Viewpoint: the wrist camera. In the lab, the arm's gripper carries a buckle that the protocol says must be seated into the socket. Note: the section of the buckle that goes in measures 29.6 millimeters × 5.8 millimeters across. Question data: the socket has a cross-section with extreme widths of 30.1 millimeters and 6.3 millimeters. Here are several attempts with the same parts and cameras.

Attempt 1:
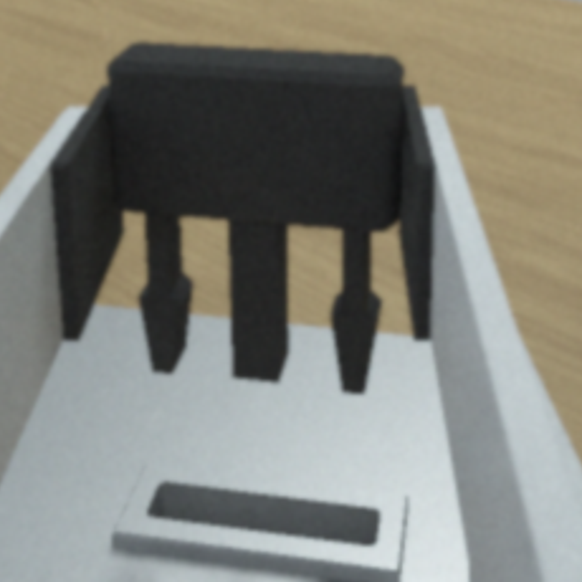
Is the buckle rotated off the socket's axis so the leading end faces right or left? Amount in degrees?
0°
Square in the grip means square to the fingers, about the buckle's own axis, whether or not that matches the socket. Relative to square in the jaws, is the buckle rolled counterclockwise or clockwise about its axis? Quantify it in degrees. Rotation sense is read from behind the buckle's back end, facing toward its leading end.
Clockwise, 9°
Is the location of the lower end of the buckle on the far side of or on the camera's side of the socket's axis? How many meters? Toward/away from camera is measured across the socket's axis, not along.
0.000 m
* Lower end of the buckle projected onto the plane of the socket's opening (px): [263, 511]

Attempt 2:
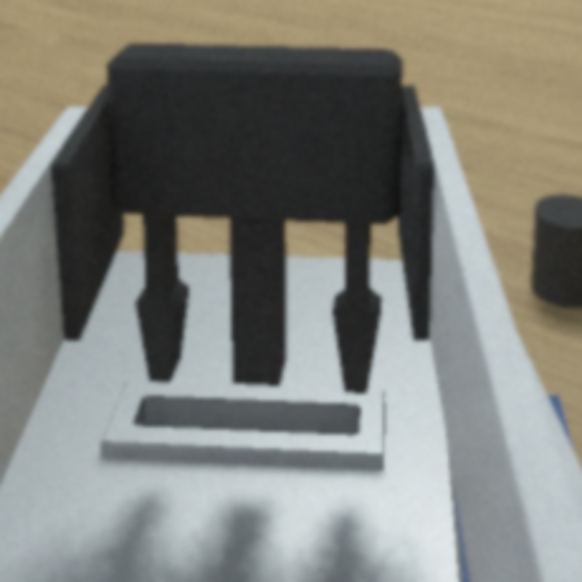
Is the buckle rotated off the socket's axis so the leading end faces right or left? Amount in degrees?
0°
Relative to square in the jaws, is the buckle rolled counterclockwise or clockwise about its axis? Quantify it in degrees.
Clockwise, 5°
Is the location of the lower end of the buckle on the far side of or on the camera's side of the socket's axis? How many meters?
Camera's side, 0.008 m
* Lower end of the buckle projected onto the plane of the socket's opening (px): [261, 457]

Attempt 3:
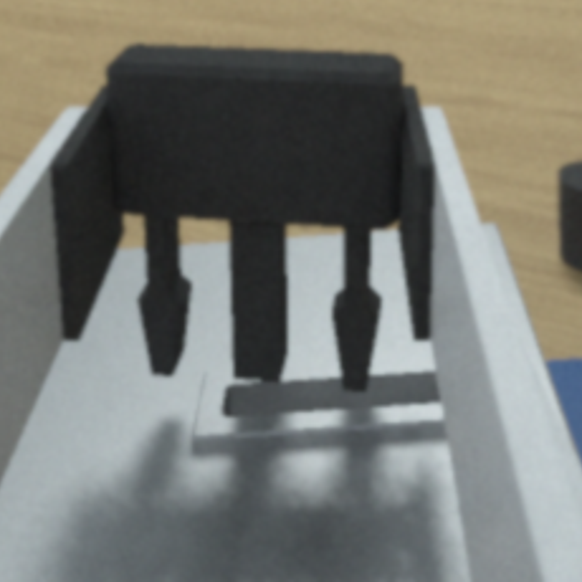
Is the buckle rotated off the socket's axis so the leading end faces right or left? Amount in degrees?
Left, 4°
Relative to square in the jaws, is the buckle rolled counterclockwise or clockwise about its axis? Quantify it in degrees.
Clockwise, 7°
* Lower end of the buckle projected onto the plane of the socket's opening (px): [264, 398]

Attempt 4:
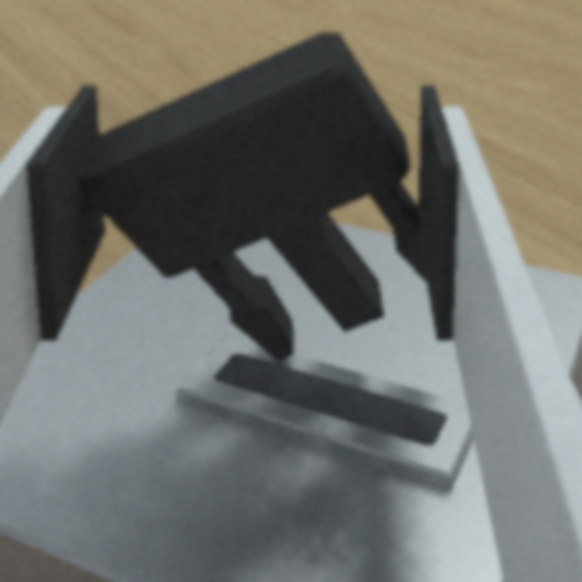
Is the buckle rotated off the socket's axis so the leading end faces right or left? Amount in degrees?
Right, 26°
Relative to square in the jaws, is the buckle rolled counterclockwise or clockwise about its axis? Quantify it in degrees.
Counterclockwise, 5°
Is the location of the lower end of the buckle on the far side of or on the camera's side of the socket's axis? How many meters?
Far side, 0.008 m
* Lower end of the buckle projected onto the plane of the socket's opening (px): [363, 354]

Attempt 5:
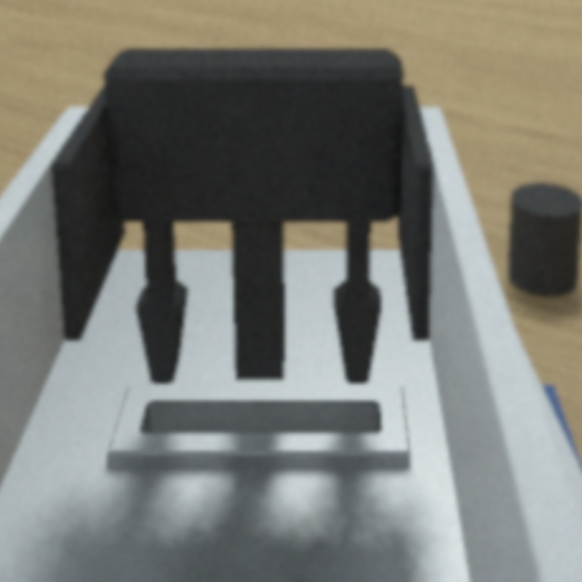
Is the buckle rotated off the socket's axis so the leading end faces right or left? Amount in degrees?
0°
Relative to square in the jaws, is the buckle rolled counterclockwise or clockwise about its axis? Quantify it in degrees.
0°
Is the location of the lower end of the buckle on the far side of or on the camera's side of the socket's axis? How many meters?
0.000 m
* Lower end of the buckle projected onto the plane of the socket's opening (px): [262, 416]

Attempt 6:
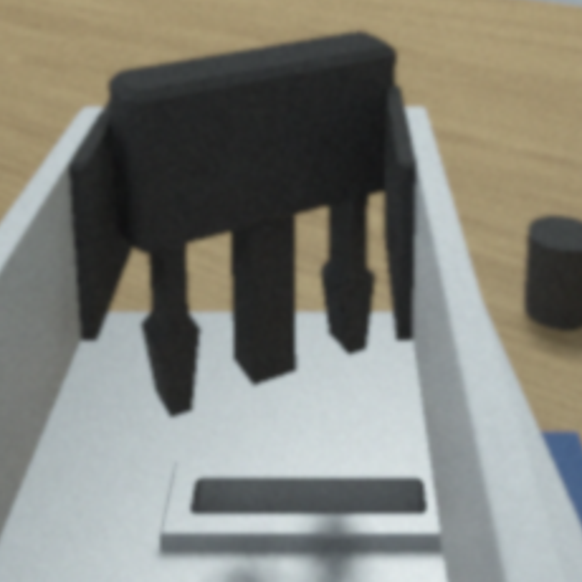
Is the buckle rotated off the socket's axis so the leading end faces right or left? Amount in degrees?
0°
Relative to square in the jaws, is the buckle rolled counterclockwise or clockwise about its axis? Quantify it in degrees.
Counterclockwise, 29°
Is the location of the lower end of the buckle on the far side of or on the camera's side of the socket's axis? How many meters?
0.000 m
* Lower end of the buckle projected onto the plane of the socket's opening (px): [267, 494]

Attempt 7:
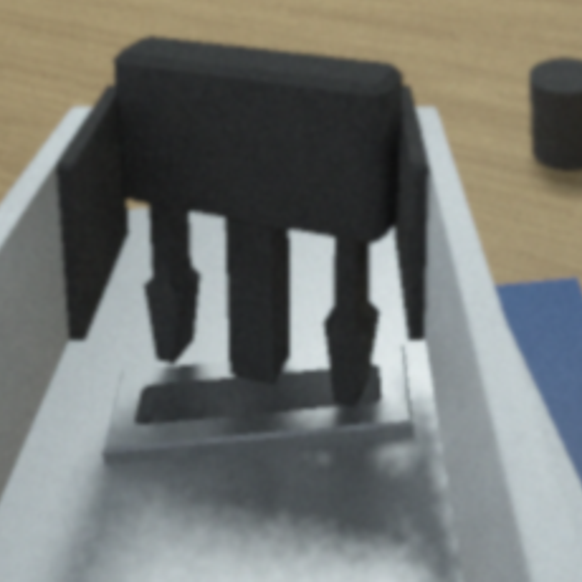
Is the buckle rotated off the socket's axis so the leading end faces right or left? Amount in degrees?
Left, 8°
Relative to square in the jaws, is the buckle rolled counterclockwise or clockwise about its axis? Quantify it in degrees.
Clockwise, 20°
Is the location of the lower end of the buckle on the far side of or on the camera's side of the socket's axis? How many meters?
Far side, 0.003 m
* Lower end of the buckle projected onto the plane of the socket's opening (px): [262, 377]

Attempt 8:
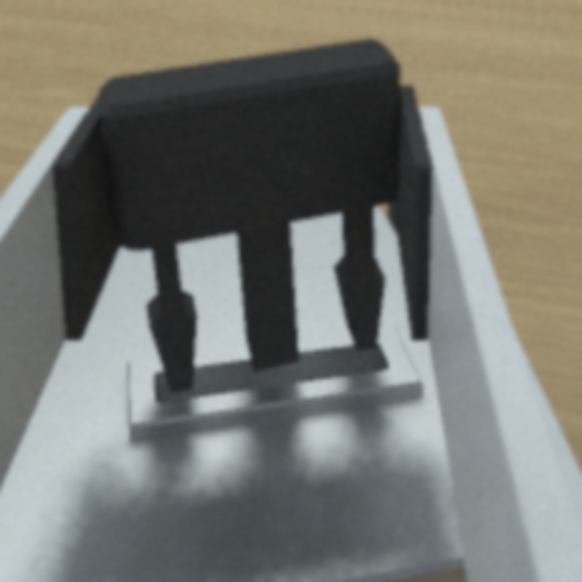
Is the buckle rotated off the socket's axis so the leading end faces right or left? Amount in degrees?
Right, 3°
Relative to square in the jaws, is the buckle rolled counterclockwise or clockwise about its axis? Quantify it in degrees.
Counterclockwise, 15°
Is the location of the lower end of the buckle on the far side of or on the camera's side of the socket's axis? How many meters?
0.000 m
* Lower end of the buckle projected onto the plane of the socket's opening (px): [272, 370]
